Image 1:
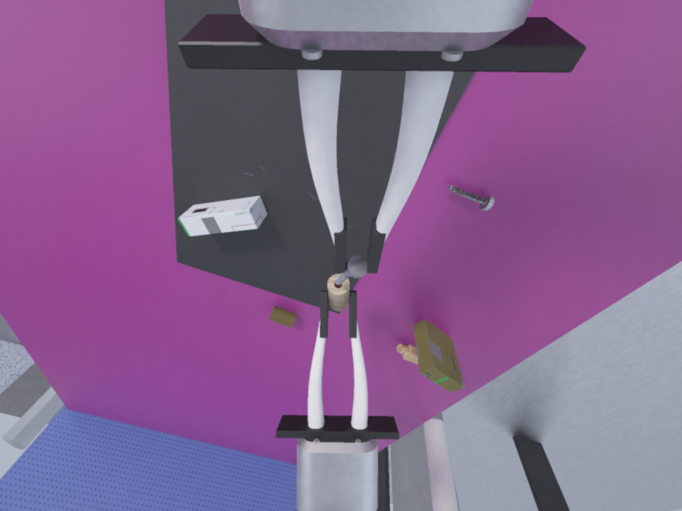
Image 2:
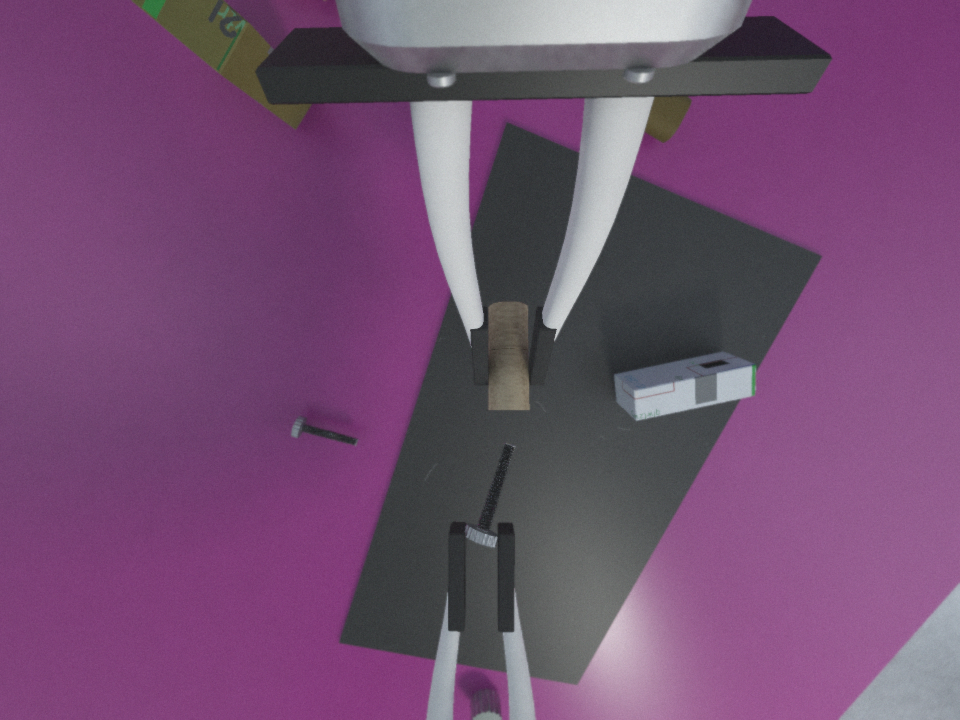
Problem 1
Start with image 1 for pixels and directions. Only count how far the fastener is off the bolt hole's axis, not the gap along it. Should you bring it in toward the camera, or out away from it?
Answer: Out away from it
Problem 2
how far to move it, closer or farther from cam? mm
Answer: farther, 4 mm
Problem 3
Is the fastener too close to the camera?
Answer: Yes.
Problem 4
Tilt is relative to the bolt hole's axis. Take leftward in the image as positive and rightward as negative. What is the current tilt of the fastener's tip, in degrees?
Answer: 18°
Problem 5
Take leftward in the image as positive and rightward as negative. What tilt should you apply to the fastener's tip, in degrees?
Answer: -18°
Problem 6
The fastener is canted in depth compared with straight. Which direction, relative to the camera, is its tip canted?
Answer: Away from the camera
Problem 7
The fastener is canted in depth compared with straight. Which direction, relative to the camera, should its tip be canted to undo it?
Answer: Toward the camera
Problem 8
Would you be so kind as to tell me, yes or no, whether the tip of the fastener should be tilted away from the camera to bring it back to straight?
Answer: No
